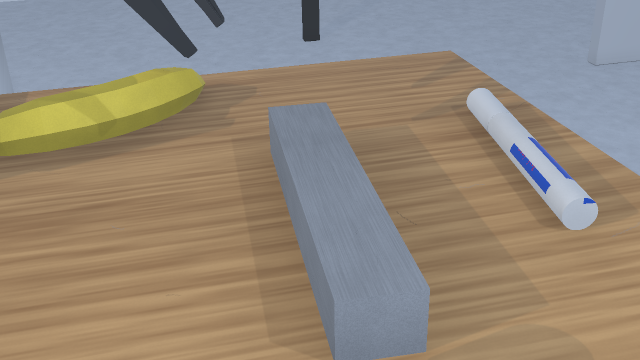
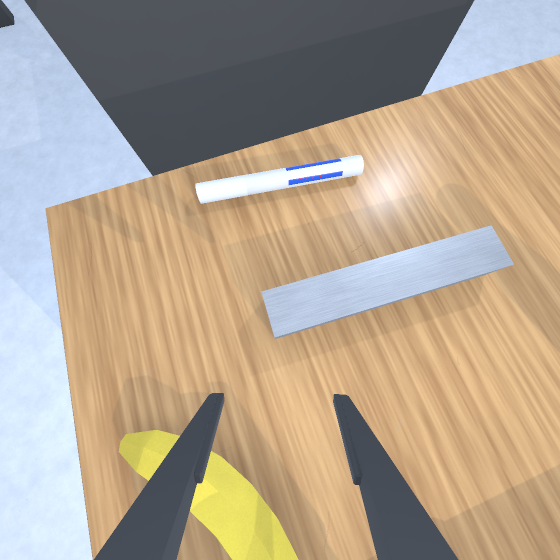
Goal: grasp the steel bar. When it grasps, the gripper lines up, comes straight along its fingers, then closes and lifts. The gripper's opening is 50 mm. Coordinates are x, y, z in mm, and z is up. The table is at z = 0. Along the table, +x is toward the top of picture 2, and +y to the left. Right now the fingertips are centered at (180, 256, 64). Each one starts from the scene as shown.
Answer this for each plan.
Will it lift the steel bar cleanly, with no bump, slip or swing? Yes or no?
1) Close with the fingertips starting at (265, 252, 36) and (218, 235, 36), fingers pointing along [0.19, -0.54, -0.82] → No
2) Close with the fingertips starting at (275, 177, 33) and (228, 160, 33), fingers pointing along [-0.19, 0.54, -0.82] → No
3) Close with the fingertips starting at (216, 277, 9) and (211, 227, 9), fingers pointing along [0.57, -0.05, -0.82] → No
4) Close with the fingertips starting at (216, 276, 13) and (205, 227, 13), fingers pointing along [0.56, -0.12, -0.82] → No
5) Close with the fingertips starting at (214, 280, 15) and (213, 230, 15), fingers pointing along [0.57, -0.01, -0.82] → No
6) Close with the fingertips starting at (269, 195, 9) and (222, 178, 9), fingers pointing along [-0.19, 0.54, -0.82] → Yes
